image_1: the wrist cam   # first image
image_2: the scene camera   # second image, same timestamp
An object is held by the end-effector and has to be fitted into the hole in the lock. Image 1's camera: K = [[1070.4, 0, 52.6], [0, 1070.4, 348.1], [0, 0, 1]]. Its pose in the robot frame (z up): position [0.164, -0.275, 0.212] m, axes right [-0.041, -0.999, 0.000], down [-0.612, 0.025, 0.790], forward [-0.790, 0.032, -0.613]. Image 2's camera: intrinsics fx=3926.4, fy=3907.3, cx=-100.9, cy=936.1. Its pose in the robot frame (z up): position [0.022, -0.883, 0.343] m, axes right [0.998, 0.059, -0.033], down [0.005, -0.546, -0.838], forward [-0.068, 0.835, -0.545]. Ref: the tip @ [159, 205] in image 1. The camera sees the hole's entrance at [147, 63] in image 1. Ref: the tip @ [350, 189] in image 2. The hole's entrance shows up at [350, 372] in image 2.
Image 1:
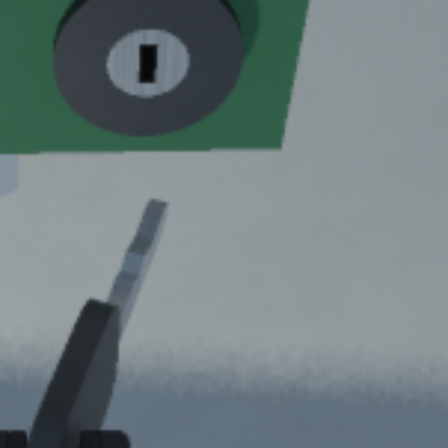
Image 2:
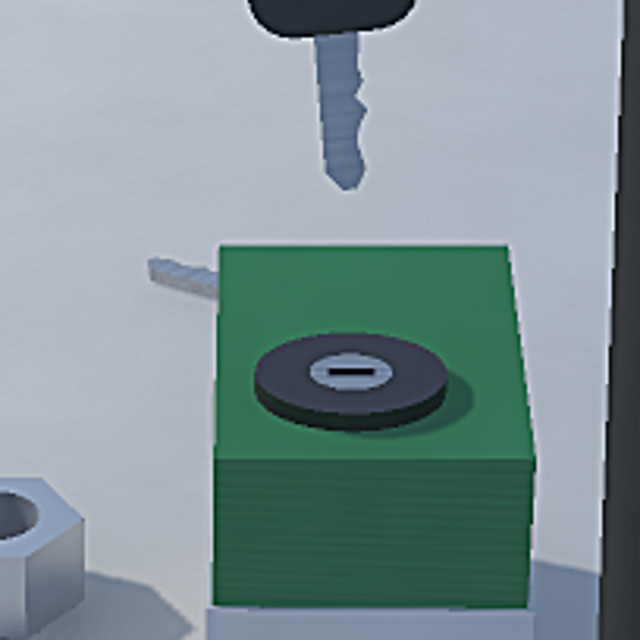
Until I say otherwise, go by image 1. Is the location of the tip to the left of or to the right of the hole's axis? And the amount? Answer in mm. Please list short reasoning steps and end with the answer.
Tip at [159, 205], hole at [147, 63]
Gap along the axis ≈ 32.2 mm
Pushed straight in, it lands at [147, 68]
Its miss has a component of 0.5 px to the left
Scale that way ≈ 6.04 px/mm
Offset = 0.5 / 6.04 = 0.1 mm
=> Left, 0.1 mm
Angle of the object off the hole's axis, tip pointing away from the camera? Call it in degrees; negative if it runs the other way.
-4
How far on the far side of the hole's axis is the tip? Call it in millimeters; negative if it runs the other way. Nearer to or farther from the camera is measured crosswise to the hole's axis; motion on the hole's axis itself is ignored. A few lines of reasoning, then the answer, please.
Image 1: tip at [159, 205], hole at [147, 63]
Image 2: tip at [350, 189], hole at [350, 372]
Let g be the gap along the axis, d the offset away from image 1's camera, and s the offset to the right in image 1
s ≈ -0.1 mm
In image 1 it looks 20.5 mm out along the axis: 0.61 g + 0.79 d = 20.5
In image 2 it looks 29.2 mm out along the axis: 0.91 g - 0.06 d - 0.42 s = 29.2
Solving: g = 32.1 mm, d = 1.1 mm
=> 1.1
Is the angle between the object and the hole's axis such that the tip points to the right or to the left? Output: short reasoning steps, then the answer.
Tip at [159, 205]
30 mm back along its center line: [93, 369]
If it were straight, that would be at [173, 367]
The difference has a component of 80.8 px to the left
At about 7.51 px/mm, that's 80.8 / 7.51 = 10.8 mm
Its back end leans asin(10.8 / 30) = 21° that way, so its tip points to the right
=> Right
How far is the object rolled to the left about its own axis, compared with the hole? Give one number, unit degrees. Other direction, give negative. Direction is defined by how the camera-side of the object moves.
-1
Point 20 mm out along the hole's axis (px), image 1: [154, 144]
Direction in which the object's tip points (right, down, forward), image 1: [0.35, -0.80, 0.48]
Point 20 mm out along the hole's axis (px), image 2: [354, 259]
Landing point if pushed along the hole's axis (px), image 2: [344, 372]
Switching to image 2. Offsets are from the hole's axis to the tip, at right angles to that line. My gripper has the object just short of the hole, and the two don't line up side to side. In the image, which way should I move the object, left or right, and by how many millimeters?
Right, 1.0 mm
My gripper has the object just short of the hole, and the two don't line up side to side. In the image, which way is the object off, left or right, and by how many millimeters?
Left, 1.0 mm
